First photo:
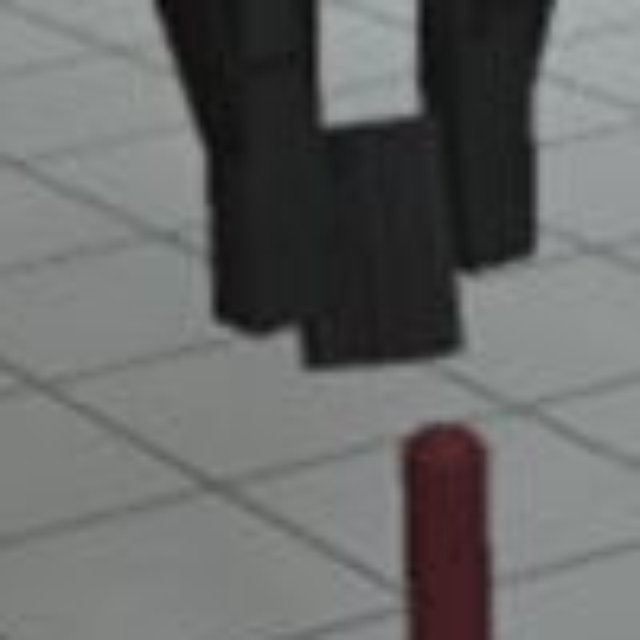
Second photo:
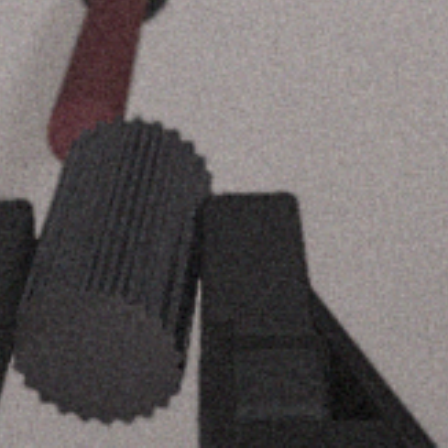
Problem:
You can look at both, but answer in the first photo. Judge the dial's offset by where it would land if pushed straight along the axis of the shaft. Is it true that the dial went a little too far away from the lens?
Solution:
No
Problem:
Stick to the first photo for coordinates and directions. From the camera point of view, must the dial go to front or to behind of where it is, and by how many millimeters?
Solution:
To behind, 3.6 mm
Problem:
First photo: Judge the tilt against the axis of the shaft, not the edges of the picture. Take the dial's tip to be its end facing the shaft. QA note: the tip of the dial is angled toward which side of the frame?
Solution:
Right
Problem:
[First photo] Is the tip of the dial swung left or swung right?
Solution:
It's swung right.
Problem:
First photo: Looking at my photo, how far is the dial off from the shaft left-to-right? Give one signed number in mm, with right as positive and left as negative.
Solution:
-5.2 mm
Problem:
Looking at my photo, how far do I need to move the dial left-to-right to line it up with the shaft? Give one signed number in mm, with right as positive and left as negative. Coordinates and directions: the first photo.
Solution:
+5.2 mm
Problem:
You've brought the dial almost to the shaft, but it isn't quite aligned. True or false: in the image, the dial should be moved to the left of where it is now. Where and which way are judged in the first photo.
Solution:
False
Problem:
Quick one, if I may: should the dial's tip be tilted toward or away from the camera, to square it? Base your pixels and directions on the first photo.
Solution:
Away
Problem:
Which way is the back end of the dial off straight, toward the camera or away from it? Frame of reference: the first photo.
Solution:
Away from the camera, by 16°.
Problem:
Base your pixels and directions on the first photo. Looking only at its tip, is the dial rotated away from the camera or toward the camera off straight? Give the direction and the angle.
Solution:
Toward the camera, 16°
